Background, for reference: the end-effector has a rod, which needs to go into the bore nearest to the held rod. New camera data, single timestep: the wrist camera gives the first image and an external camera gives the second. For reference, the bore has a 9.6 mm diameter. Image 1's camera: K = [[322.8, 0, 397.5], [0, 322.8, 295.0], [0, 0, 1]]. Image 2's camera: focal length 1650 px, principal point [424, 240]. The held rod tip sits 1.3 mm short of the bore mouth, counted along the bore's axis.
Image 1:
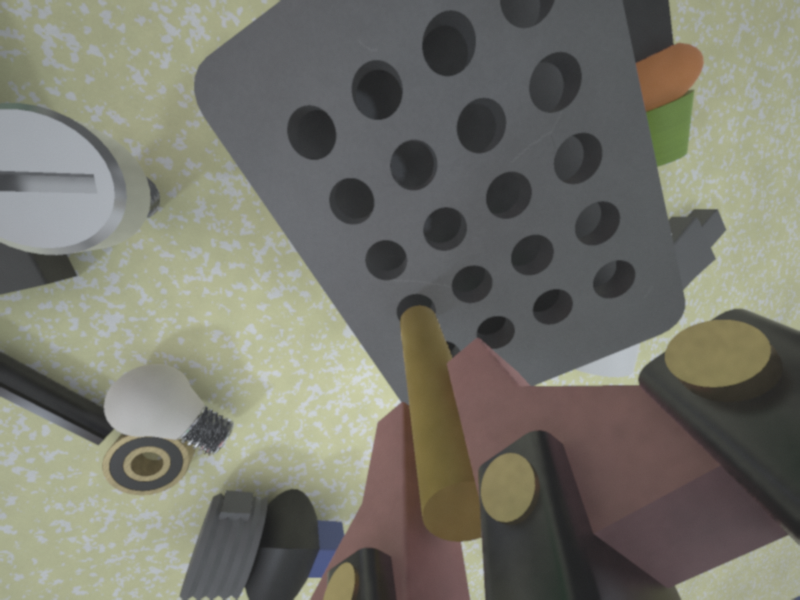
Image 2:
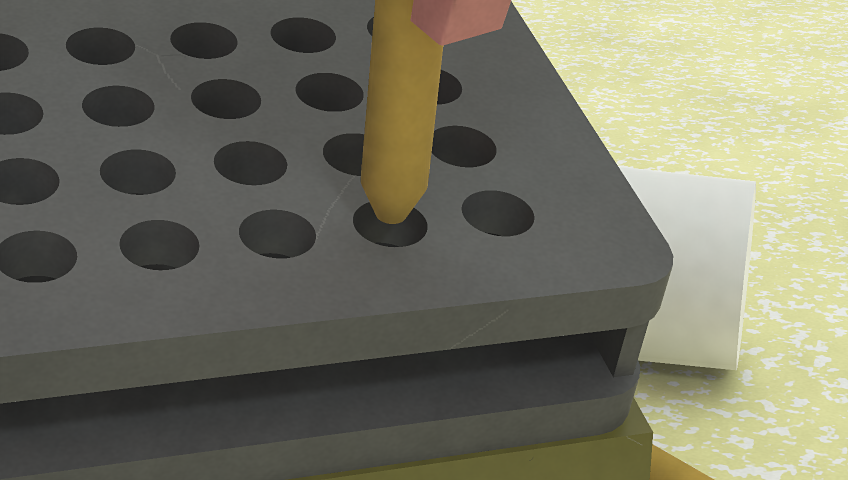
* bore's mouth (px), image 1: [416, 311]
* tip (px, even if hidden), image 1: [416, 313]
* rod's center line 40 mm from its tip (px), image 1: [448, 444]
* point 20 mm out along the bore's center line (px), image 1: [421, 359]
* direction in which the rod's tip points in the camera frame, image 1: [-0.04, -0.35, 0.94]
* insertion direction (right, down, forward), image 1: [0.00, -0.40, 0.92]
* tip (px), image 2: [391, 215]
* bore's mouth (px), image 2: [390, 223]
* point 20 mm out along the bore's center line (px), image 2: [410, 93]
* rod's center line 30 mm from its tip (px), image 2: [411, 4]
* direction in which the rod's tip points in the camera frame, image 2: [-0.09, 0.81, 0.58]
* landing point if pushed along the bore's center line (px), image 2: [389, 223]
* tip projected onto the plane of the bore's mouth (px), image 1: [416, 311]
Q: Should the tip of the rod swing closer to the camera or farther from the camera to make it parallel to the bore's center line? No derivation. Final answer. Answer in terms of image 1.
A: closer
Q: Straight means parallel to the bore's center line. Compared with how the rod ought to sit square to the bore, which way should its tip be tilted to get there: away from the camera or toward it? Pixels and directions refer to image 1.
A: Toward it
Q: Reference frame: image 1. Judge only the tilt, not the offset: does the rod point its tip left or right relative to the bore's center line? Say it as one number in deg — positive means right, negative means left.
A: -2.9
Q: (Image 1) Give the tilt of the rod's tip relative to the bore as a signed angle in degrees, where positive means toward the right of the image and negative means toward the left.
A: -2.9°
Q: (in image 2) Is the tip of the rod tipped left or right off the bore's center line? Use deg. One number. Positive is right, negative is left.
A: 2.8
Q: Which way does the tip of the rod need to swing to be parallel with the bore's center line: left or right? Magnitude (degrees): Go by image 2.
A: left, 2.8°
